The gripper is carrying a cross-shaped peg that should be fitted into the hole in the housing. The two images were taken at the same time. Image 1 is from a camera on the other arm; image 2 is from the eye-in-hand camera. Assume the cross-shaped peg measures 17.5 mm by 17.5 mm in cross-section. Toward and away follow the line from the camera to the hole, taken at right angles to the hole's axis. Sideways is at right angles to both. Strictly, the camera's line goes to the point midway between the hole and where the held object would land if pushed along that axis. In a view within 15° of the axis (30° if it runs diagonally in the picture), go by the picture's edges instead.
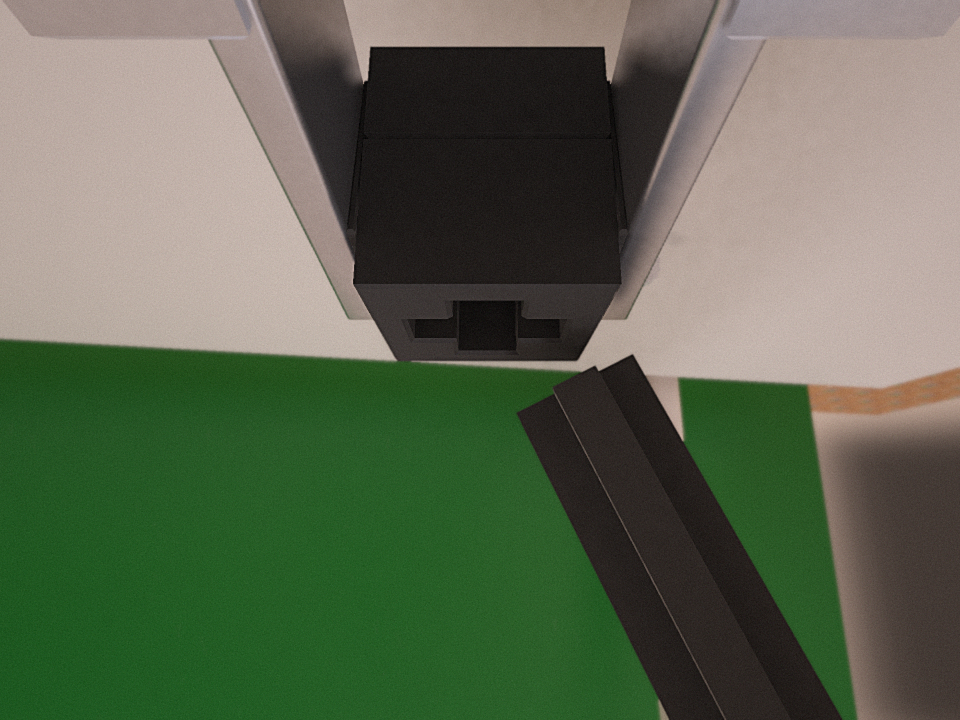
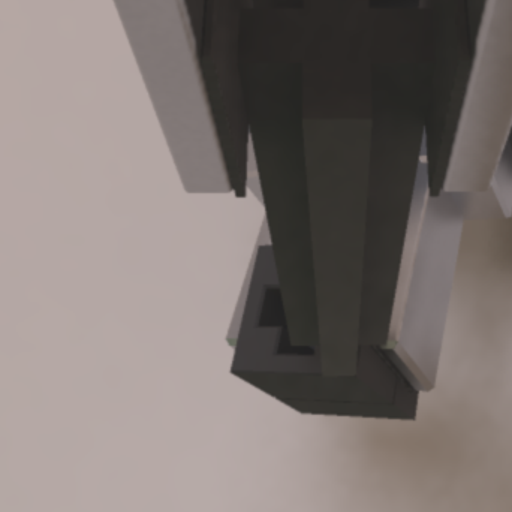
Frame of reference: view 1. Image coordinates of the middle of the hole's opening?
[487, 331]
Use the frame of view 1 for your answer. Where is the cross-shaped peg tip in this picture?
[574, 386]
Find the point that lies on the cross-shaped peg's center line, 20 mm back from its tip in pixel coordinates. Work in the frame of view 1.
[646, 521]
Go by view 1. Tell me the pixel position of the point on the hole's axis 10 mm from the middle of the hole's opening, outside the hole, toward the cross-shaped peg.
[487, 407]
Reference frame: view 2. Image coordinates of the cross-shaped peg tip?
[338, 329]
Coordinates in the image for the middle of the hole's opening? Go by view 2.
[303, 305]
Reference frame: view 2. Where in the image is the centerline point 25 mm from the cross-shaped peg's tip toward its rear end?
[338, 280]
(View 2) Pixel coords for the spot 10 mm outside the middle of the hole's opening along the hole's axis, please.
[278, 286]
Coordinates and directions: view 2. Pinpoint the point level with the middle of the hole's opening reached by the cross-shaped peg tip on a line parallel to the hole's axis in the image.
[351, 340]
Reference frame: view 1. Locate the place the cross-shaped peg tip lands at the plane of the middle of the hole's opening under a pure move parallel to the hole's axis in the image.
[572, 348]
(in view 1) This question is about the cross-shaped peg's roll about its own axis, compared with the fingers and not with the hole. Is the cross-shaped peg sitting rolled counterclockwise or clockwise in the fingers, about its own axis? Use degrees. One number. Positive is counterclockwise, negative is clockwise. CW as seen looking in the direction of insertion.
0
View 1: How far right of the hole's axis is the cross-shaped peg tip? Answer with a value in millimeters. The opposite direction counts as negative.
11.4
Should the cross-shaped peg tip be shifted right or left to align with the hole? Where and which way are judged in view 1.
Left
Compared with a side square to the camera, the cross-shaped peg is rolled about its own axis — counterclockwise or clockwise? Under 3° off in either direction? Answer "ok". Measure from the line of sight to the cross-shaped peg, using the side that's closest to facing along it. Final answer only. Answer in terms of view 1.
Clockwise
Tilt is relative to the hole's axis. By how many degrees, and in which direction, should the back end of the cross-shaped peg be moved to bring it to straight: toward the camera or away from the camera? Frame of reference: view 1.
2°, toward the camera
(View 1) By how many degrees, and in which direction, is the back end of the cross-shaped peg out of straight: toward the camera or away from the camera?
2°, away from the camera
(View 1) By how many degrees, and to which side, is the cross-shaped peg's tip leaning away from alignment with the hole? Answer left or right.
25 degrees, left
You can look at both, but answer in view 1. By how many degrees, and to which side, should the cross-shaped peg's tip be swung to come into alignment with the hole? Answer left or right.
25 degrees, right
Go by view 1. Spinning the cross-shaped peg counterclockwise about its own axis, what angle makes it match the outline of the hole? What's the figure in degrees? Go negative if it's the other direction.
-10
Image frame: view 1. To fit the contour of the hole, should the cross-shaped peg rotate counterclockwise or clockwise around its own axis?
Clockwise
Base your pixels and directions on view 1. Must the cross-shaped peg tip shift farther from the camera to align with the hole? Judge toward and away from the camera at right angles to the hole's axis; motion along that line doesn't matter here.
No
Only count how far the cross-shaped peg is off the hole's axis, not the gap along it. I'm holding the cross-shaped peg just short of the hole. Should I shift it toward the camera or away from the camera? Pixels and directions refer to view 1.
I should shift it toward the camera.
